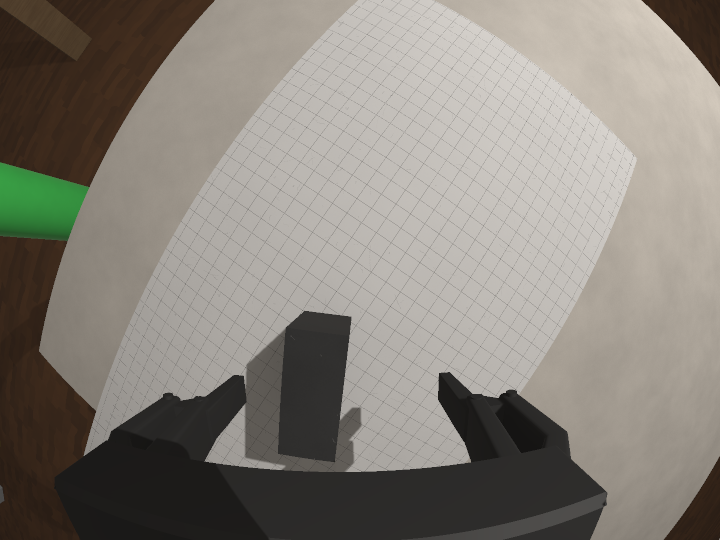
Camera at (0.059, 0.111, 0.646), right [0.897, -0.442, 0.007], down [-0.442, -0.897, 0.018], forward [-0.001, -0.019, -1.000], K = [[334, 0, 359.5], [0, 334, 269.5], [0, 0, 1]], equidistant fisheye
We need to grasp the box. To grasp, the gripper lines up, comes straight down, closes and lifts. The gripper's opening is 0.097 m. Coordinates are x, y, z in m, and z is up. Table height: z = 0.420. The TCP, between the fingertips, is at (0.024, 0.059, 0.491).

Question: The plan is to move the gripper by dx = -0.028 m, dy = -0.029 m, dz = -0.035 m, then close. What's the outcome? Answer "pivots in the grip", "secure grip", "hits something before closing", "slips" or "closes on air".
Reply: secure grip

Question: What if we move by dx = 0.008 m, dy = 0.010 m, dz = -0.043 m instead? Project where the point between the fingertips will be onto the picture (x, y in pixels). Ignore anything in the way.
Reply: (347, 345)

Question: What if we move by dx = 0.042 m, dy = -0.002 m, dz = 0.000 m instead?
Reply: (420, 357)

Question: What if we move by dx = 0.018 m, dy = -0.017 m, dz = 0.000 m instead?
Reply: (388, 404)

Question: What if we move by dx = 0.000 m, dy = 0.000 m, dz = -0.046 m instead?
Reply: (344, 363)
